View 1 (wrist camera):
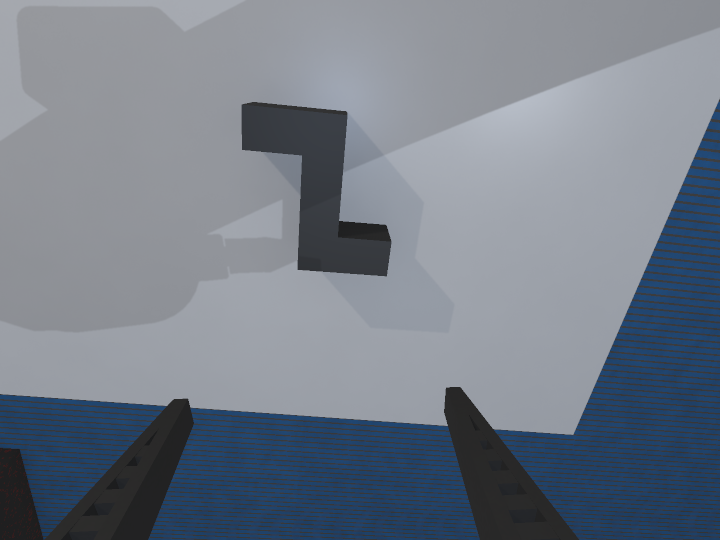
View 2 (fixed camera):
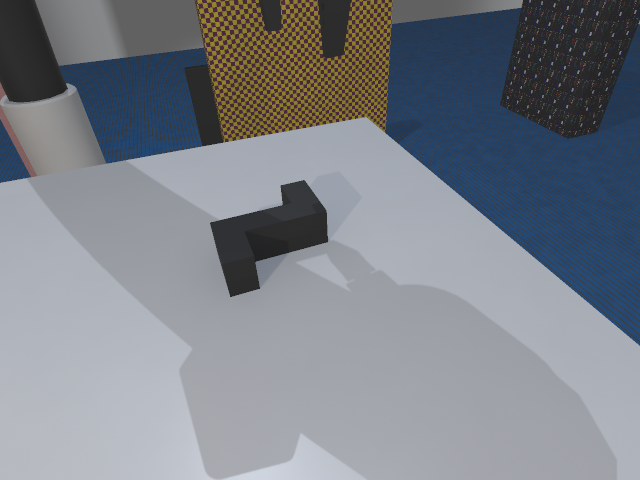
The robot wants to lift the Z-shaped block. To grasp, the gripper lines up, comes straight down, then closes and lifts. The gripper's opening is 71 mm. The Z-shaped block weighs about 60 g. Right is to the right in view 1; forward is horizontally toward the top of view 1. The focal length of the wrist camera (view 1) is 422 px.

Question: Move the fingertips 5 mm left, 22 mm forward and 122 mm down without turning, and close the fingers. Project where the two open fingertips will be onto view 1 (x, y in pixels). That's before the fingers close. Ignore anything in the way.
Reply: [251, 211] and [387, 207]

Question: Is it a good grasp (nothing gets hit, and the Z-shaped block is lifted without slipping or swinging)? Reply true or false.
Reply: true
